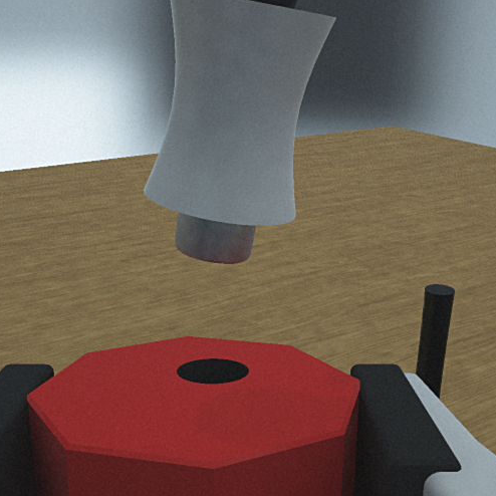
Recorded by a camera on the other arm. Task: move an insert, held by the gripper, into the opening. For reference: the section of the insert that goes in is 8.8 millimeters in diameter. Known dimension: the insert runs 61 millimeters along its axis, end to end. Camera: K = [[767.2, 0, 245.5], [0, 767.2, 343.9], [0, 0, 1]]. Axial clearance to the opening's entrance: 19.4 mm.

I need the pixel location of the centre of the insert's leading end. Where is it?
x=212, y=251
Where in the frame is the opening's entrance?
x=212, y=370
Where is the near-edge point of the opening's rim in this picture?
x=212, y=384
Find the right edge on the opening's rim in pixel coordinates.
x=248, y=370
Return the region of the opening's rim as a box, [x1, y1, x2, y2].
[176, 358, 249, 384]
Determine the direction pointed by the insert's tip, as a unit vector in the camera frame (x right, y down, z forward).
[-0.17, 0.90, 0.40]
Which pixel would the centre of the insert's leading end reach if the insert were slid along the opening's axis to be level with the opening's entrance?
x=213, y=407
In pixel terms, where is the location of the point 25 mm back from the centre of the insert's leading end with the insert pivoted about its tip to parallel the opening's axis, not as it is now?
x=210, y=13
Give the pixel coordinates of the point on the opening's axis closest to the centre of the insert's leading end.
x=211, y=231
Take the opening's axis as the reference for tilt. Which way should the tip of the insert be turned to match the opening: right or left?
Right
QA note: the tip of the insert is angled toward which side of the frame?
Left
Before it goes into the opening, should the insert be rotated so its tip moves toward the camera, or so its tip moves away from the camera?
It should be rotated so its tip moves toward the camera.
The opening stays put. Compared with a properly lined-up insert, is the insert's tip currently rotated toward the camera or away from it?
The tip is rotated 6° away from the camera.
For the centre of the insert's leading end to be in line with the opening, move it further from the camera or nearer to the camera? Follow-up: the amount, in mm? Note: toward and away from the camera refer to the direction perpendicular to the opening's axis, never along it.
Further, 13.0 mm
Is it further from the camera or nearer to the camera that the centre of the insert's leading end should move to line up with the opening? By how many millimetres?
Further, 13.0 mm
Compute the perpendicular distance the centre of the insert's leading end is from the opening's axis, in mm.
13.0 mm
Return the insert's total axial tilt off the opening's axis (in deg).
11 degrees
